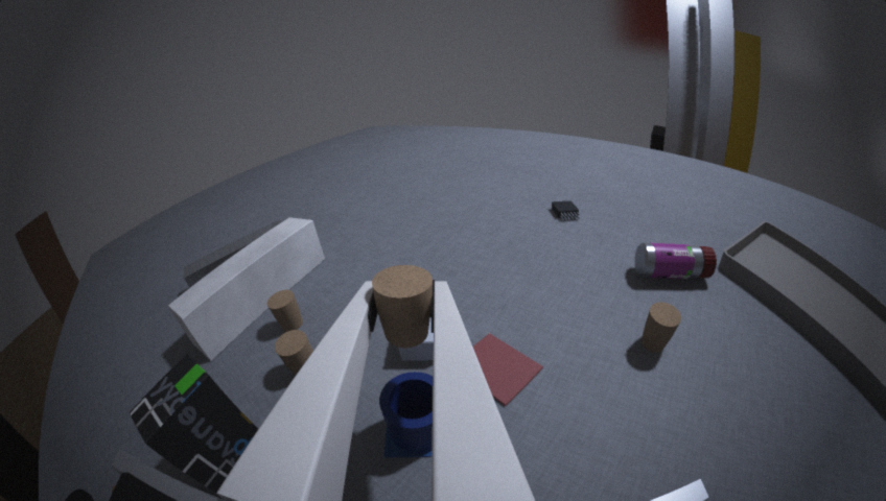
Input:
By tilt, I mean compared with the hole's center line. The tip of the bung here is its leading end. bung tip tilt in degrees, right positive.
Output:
-2
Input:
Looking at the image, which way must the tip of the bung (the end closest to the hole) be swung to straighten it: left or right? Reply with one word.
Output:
right
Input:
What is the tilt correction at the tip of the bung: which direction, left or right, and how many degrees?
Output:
Right, 2°
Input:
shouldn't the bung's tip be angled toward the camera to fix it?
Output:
no
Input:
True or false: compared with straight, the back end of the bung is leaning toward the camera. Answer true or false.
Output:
false
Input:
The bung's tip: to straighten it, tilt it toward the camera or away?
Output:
Away, by 4°.
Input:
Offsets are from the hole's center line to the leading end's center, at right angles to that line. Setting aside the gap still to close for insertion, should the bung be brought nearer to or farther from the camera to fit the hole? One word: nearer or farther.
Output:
nearer
